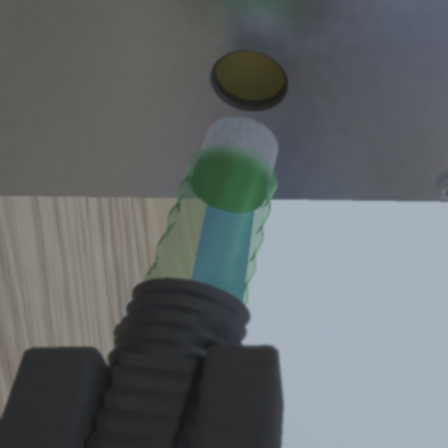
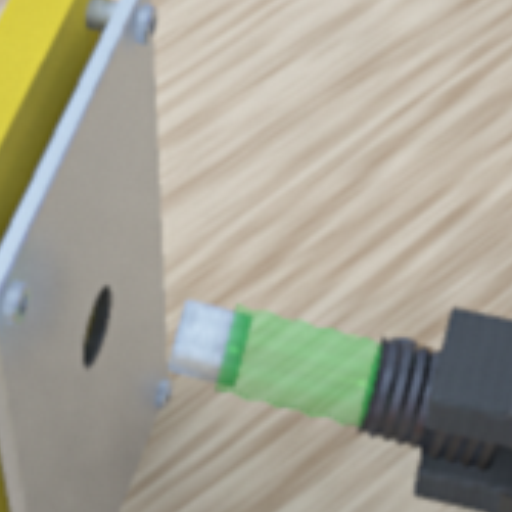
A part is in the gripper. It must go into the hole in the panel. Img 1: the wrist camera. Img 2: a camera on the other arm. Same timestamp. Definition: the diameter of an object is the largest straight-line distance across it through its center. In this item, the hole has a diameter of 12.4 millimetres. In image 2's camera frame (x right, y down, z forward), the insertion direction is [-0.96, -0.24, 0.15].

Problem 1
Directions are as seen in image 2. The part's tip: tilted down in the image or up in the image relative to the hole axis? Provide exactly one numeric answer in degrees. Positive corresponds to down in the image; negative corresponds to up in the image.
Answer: -1

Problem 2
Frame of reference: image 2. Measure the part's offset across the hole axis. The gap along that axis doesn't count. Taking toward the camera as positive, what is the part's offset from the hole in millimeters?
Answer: -1 mm

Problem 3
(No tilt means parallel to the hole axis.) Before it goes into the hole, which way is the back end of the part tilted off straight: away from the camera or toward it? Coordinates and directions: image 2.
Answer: The back end is tilted 9° away from the camera.
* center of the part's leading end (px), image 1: (243, 140)
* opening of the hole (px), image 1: (249, 82)
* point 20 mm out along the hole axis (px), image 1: (238, 161)
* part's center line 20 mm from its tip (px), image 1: (213, 238)
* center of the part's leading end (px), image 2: (177, 334)
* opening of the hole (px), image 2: (97, 327)
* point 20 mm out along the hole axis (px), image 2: (218, 357)
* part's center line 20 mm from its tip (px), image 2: (300, 366)
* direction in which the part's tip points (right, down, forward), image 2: [-0.97, -0.25, 0.00]
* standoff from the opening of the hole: 13 mm
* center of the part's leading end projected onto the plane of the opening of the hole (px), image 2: (102, 316)
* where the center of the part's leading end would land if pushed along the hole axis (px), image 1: (250, 92)

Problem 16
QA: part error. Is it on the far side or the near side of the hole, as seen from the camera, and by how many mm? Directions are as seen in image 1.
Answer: Far side, 2 mm

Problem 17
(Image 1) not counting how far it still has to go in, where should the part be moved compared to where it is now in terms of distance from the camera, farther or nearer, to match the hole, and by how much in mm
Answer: nearer, 2 mm

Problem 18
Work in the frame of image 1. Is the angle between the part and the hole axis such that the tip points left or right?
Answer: right

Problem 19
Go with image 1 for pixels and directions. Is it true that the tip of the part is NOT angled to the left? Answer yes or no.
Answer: yes
